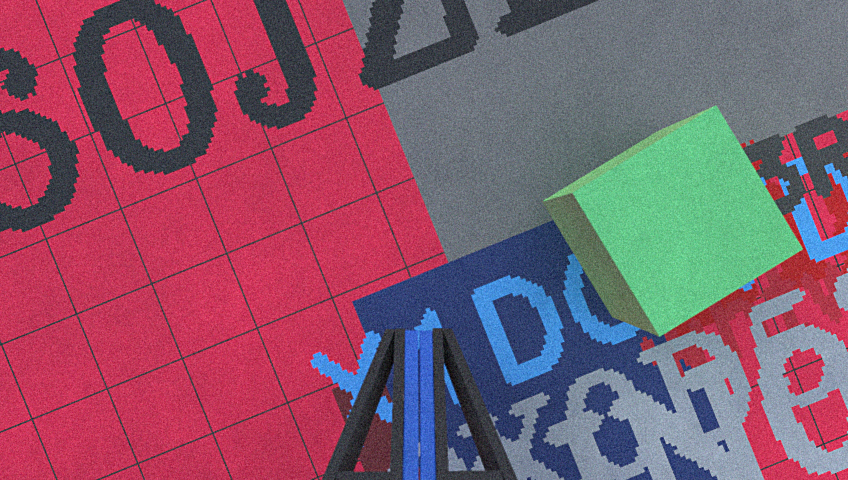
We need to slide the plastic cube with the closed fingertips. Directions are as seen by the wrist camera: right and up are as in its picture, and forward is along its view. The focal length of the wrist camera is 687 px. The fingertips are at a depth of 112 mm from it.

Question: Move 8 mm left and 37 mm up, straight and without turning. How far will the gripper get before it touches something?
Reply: All the way

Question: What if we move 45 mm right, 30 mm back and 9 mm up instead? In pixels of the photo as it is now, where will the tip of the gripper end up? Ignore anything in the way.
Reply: [793, 305]

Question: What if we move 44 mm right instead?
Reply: [686, 342]
